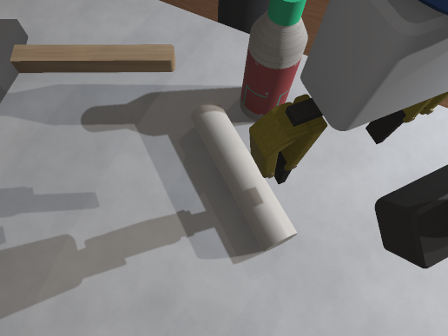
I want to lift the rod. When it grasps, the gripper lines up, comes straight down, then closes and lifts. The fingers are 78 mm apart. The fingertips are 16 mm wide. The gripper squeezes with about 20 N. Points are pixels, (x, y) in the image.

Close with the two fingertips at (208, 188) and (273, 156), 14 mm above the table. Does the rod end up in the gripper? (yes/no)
yes
